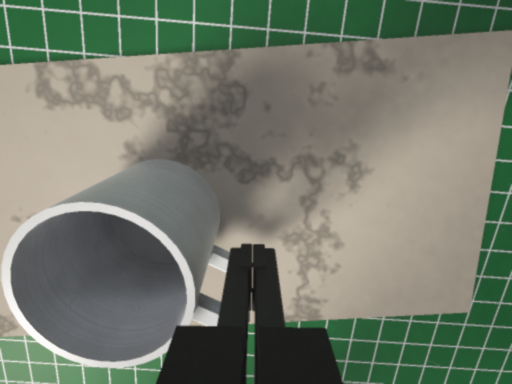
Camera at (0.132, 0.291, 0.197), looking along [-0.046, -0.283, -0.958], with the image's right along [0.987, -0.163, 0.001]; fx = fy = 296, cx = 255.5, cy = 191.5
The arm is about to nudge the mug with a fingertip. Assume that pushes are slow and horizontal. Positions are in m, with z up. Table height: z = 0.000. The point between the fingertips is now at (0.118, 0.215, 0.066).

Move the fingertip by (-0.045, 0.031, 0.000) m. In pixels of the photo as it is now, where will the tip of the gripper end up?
(148, 221)

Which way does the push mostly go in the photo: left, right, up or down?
left

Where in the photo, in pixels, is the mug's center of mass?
(154, 242)

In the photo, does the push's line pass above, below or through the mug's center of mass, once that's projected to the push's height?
Above it

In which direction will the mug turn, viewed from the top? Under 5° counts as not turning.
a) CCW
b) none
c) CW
a

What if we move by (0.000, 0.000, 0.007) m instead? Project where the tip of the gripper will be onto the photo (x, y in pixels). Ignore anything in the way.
(252, 272)

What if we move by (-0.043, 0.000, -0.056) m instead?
(191, 231)
